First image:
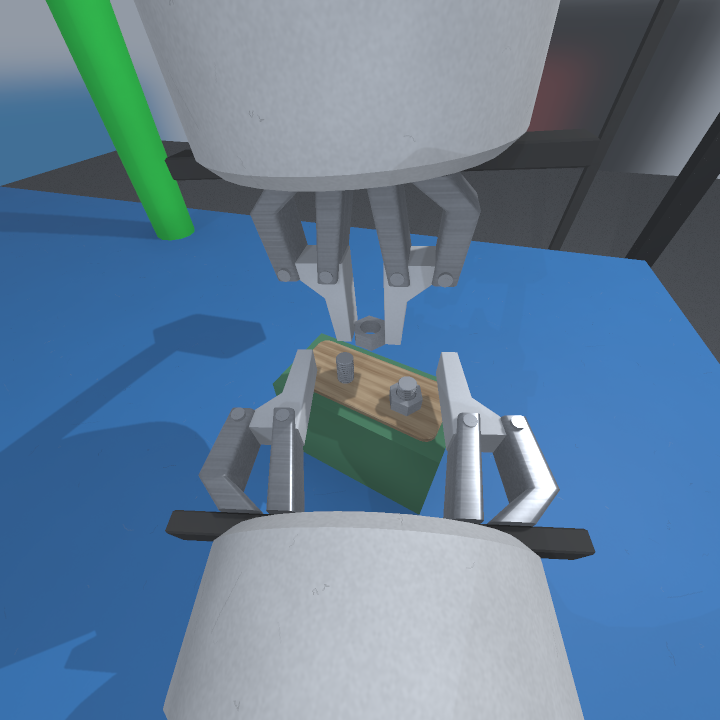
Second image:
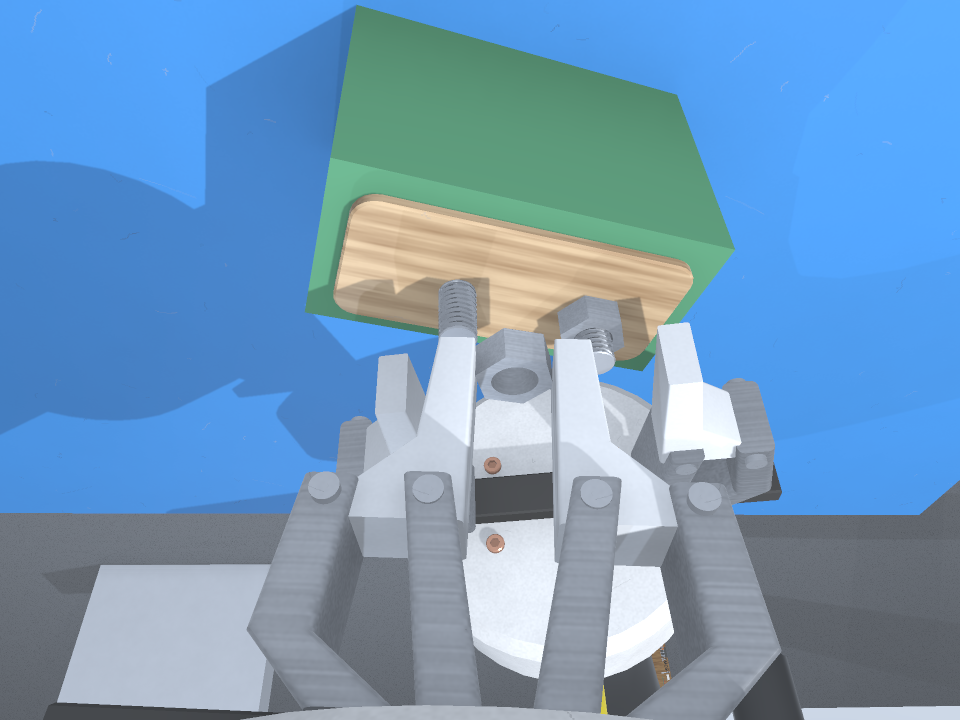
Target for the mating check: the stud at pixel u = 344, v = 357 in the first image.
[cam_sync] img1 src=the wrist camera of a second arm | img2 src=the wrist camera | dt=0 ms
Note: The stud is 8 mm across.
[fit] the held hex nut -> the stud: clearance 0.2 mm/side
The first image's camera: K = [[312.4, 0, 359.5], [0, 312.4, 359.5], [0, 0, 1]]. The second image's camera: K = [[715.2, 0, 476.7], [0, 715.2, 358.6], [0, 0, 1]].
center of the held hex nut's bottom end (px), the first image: [370, 338]
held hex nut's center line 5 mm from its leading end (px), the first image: [370, 330]
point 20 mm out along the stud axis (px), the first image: [342, 322]
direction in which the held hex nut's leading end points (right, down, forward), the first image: [0.01, 0.67, 0.74]
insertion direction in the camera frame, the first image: [0.00, 0.70, 0.72]
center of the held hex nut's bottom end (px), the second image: [512, 351]
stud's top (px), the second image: [458, 340]
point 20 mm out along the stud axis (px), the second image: [459, 424]
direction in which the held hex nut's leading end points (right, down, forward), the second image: [-0.03, -0.79, 0.61]
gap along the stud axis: 7.9 mm
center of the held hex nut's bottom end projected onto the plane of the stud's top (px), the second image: [510, 319]
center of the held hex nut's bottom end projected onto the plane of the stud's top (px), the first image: [369, 352]
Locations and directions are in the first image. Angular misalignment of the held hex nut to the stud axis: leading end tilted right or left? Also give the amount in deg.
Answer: 0 degrees
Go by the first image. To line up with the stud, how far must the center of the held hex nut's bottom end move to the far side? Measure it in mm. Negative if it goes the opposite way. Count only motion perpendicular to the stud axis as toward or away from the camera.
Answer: -3.3
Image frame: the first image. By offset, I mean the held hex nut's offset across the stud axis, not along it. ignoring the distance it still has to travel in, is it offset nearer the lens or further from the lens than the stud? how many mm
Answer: further from the lens, 3.3 mm
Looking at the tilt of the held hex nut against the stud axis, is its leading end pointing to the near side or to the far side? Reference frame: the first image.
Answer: far side
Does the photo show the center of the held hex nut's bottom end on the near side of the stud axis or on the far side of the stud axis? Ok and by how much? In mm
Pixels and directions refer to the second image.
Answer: 5.4 mm to the near side
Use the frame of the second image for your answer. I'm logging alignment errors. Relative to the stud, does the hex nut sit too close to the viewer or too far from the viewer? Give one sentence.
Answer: It sits too close to the viewer.
